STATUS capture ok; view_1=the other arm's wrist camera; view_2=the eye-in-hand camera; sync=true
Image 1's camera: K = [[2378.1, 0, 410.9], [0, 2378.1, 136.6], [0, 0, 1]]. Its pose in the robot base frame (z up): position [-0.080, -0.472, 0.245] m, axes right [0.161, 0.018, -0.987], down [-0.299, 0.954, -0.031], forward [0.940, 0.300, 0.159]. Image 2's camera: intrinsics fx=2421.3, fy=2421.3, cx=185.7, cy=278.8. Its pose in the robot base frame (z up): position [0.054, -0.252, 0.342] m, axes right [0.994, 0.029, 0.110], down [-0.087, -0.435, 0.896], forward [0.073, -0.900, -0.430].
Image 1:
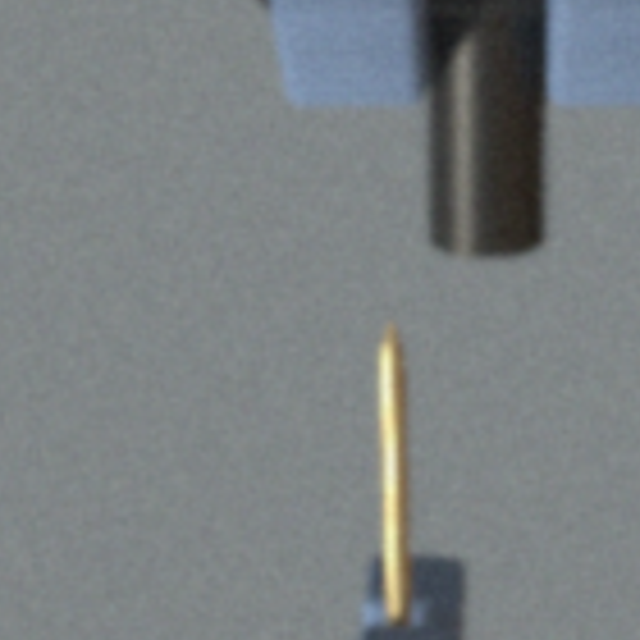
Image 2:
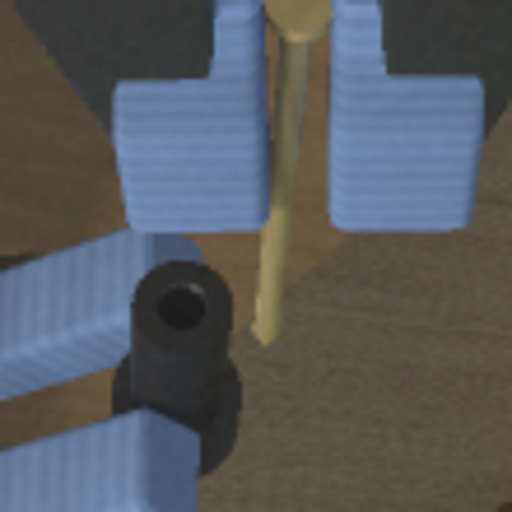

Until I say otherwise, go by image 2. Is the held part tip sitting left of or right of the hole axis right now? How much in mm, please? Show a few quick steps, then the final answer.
Leading end at [265, 345], hole at [182, 306]
Gap along the axis ≈ 8.2 mm
Pushed straight in, it lands at [259, 390]
Its miss has a component of 84.6 px right
Scale that way ≈ 13.25 px/mm
Offset = 84.6 / 13.25 = 6.4 mm
=> Right, 6.4 mm

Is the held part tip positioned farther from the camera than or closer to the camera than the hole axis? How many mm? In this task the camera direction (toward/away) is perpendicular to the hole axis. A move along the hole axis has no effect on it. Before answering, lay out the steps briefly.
Image 2: leading end at [265, 345], hole at [182, 306]
Image 1: leading end at [391, 320], hole at [487, 238]
Let g be the gap along the axis, d the offset away from image 2's camera, and s the offset to the right in image 2
s ≈ 6.4 mm
In image 2 it looks -2.5 mm out along the axis: 0.42 g + 0.91 d - 0.04 s = -2.5
In image 1 it looks 5.7 mm out along the axis: 0.94 g - 0.03 d - 0.34 s = 5.7
Solving: g = 8.2 mm, d = -6.2 mm
=> Closer, 6.2 mm
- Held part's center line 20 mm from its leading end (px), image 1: [398, 580]
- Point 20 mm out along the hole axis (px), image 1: [488, 511]
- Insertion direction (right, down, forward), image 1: [-0.01, -0.95, -0.30]
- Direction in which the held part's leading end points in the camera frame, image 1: [-0.02, -0.96, -0.28]
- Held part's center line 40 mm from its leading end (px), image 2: [294, 54]
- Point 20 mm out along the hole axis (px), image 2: [190, 183]
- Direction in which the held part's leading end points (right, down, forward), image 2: [-0.01, 0.44, 0.90]
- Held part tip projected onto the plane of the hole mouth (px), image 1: [389, 209]
